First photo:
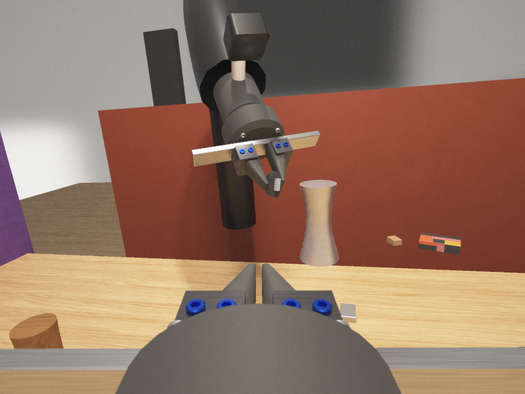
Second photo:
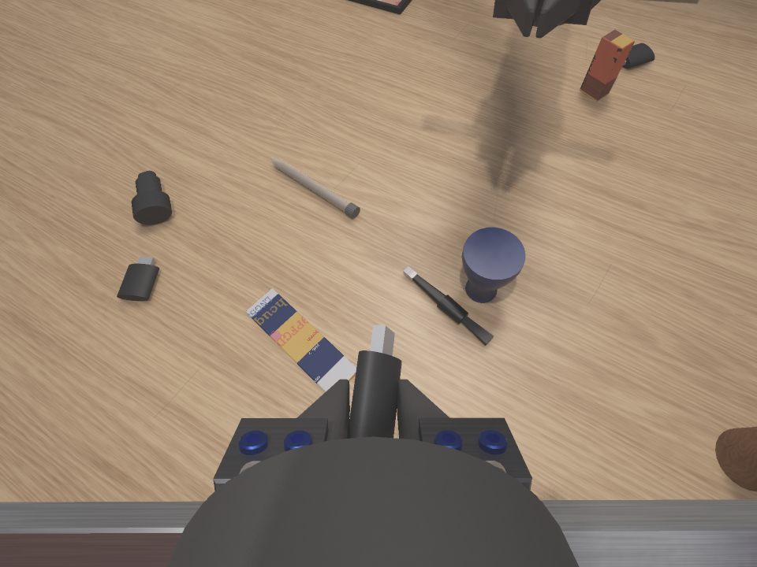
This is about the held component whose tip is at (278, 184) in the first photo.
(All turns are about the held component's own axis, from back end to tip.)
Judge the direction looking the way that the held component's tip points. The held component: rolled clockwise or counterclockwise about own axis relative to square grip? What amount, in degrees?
counterclockwise, 16 degrees
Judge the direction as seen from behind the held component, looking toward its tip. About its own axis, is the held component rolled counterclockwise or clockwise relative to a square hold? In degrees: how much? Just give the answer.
counterclockwise, 16 degrees
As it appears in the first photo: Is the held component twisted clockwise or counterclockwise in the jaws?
clockwise
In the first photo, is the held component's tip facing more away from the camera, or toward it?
toward
